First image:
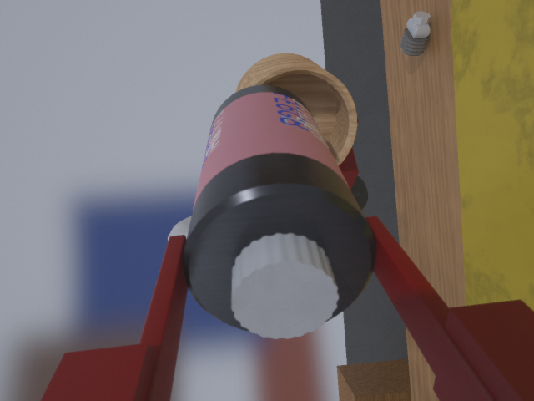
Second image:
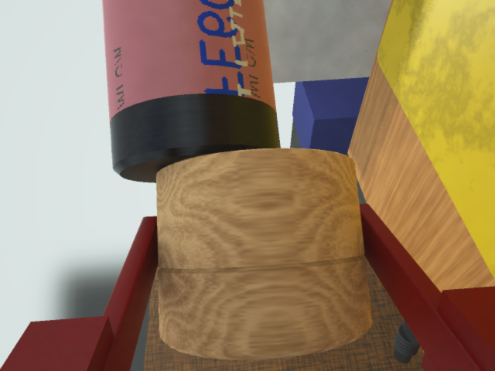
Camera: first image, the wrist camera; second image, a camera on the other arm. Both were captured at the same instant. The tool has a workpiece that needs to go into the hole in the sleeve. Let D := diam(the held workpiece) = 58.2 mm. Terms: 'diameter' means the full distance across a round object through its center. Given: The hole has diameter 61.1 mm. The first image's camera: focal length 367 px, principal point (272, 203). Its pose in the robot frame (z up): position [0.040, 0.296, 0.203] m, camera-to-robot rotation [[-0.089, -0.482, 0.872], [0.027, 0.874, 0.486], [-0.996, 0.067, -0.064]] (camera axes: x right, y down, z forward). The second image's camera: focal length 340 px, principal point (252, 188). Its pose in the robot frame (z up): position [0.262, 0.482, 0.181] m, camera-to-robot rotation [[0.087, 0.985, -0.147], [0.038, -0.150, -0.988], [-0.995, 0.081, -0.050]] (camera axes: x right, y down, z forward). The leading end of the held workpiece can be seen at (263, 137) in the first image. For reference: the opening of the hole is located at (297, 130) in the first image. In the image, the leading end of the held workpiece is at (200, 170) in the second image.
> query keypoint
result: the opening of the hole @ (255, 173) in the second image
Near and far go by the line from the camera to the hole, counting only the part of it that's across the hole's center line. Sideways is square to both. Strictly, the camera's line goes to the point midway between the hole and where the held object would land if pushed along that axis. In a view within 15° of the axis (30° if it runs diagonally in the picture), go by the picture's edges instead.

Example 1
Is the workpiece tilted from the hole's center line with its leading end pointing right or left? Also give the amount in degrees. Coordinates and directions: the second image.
3° right
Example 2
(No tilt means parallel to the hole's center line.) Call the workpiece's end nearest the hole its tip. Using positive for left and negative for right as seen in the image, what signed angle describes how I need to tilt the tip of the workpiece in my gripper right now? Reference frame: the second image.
3°
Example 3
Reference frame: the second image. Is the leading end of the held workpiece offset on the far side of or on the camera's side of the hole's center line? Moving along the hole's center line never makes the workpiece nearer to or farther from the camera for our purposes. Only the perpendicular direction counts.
Camera's side
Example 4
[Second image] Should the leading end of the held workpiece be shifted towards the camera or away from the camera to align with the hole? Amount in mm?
1.6 mm away
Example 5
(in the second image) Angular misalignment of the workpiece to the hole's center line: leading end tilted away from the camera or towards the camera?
Away
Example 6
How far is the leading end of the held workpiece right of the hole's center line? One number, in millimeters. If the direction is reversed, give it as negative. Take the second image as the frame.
-19.5
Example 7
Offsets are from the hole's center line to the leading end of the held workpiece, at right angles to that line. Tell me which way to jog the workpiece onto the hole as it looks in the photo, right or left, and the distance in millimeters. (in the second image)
Right, 19.5 millimeters
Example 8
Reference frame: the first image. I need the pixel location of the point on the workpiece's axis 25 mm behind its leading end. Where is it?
(265, 155)
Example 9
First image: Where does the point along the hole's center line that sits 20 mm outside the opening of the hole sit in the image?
(303, 142)
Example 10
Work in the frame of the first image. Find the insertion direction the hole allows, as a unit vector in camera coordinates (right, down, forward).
[-0.11, -0.48, 0.87]
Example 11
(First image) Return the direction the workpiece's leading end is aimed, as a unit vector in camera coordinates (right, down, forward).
[-0.07, -0.52, 0.85]
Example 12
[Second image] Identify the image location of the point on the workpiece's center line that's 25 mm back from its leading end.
(194, 103)
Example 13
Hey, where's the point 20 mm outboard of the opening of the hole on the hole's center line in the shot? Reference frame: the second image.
(251, 121)
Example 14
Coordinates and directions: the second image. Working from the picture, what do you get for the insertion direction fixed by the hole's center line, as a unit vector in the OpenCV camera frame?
[0.06, 0.99, -0.15]
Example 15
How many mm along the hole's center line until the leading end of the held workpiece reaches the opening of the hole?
1.7 mm
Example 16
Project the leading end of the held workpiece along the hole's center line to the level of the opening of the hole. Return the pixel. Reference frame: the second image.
(201, 175)
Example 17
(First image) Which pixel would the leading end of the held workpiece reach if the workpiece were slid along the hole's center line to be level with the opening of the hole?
(262, 136)
